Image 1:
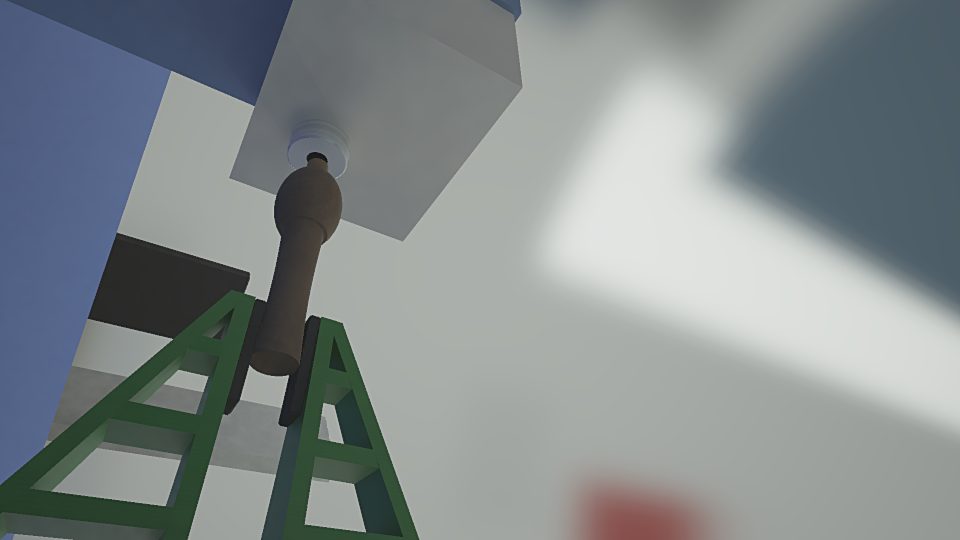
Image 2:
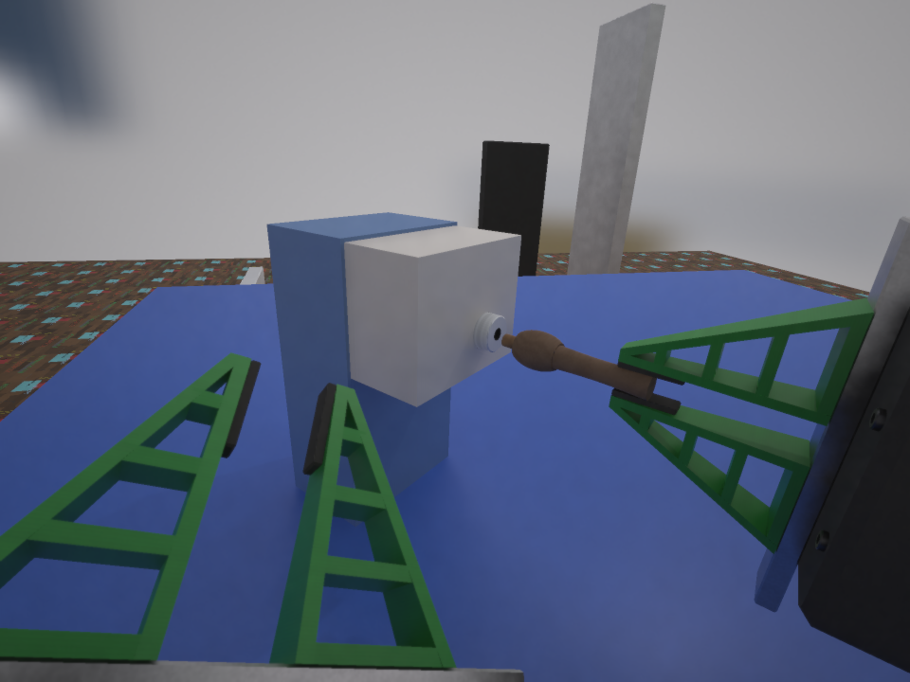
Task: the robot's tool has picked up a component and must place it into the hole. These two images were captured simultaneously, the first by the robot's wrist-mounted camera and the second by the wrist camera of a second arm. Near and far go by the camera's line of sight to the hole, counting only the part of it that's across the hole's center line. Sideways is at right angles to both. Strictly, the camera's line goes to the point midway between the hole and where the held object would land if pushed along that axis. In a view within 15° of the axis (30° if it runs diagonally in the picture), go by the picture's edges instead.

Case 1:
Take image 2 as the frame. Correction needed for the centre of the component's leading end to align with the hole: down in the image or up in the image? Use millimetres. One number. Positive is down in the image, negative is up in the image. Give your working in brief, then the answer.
Tip at (504, 339), hole at (497, 334)
Gap along the axis ≈ 5.3 mm
Pushed straight in, it lands at (493, 336)
Its miss has a component of 3.2 px down in the image
Scale that way ≈ 2.54 px/mm
Offset = 3.2 / 2.54 = 1.3 mm
Answer: -1.3

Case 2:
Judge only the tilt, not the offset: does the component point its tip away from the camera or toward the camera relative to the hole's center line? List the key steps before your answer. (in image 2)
If it were straight, the component would be seen about 63° from end-on
It's seen about 60° from end-on
Its back end leans 63 - 60 = 3° toward the camera, so its tip points away from the camera
Answer: away

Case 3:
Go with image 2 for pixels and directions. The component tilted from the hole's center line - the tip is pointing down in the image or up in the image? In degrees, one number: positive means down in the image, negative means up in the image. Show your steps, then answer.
Tip at (504, 339)
50 mm back along its center line: (633, 381)
If it were straight, that would be at (636, 378)
The difference has a component of 4.4 px down in the image
At about 3.08 px/mm, that's 4.4 / 3.08 = 1.4 mm
Its back end leans asin(1.4 / 50) = 2° that way, so its tip points up in the image
Answer: -2

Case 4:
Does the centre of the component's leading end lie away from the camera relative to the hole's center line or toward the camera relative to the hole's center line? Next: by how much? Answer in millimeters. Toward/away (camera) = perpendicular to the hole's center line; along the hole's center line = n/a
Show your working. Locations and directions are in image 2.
Image 2: tip at (504, 339), hole at (497, 334)
Image 1: tip at (317, 166), hole at (317, 160)
Let g be the gap along the axis, d the offset away from image 2's camera, and s the offset downward in image 2
s ≈ 1.3 mm
In image 2 it looks 3.3 mm out along the axis: 0.88 g + 0.47 d = 3.3
In image 1 it looks 0.5 mm across the axis (right is positive): -0.55 d - 0.83 s = 0.5
Solving: g = 5.3 mm, d = -2.9 mm
Answer: 2.9 mm toward
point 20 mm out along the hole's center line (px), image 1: (303, 217)
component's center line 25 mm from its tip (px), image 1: (301, 239)
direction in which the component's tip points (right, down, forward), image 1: [-0.05, -0.75, 0.65]
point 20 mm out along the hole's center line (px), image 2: (543, 347)
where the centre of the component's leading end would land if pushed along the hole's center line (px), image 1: (321, 151)
